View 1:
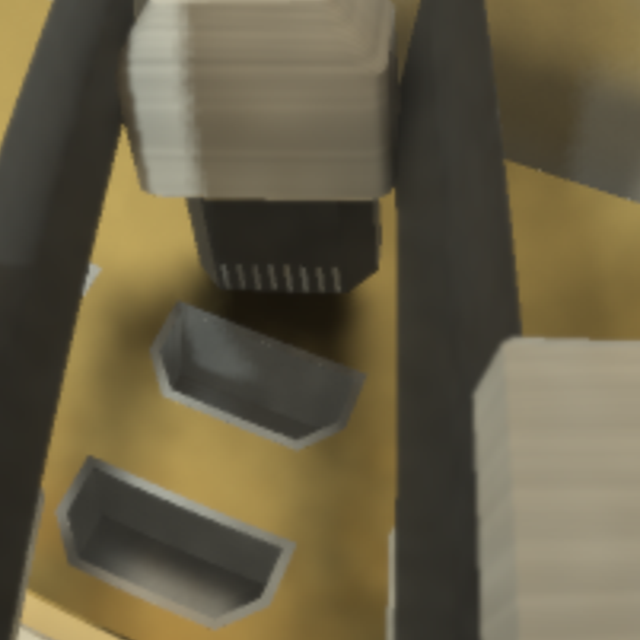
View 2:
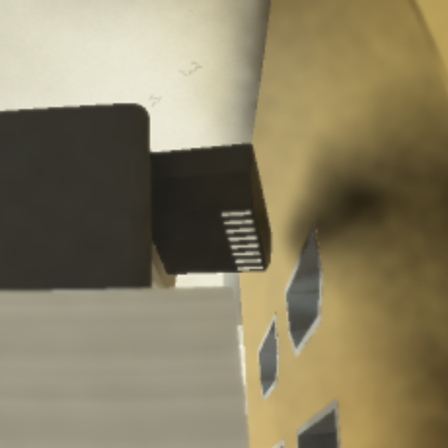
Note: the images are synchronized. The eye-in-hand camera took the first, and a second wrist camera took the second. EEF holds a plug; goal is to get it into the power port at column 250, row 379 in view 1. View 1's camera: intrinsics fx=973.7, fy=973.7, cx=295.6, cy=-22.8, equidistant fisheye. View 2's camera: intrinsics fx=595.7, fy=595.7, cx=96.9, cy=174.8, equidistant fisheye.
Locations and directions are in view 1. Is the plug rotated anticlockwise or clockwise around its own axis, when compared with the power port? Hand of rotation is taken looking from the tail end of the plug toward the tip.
Anticlockwise
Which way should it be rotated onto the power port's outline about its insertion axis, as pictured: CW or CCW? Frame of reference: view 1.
CW
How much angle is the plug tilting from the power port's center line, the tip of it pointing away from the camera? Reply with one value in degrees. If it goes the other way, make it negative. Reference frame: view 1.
-11
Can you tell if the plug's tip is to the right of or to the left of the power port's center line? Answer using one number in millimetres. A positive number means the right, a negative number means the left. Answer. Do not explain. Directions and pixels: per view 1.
1.9
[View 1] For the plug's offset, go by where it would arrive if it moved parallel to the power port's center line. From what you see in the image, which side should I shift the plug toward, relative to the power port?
The left
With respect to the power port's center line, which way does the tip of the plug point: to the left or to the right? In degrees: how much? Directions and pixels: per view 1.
13° right
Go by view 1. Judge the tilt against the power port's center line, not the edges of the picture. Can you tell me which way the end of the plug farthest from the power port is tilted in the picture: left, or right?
Left
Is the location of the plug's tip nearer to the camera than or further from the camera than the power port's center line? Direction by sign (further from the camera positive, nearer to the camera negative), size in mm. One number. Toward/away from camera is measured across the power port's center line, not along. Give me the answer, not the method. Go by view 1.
12.2
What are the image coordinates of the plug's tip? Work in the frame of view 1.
(289, 264)
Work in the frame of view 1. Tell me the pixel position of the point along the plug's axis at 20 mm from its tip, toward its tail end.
(266, 109)
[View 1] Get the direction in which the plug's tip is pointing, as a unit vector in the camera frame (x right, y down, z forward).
[0.10, 0.88, 0.46]
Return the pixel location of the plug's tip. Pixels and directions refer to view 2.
(262, 216)
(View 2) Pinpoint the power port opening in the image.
(302, 299)
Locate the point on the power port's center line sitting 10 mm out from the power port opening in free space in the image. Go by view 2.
(222, 303)
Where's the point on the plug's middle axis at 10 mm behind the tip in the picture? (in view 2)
(189, 220)
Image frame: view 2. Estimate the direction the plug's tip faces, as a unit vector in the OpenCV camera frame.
[0.91, -0.08, -0.40]
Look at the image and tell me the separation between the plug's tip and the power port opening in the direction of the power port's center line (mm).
3.8
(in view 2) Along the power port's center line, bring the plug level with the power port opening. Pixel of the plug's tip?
(289, 215)
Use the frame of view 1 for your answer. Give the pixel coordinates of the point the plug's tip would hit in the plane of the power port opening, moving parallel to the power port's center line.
(285, 283)
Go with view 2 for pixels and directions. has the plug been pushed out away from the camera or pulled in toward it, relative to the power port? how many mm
pushed out away from the camera, 6.1 mm
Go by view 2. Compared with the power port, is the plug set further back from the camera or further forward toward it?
Further back
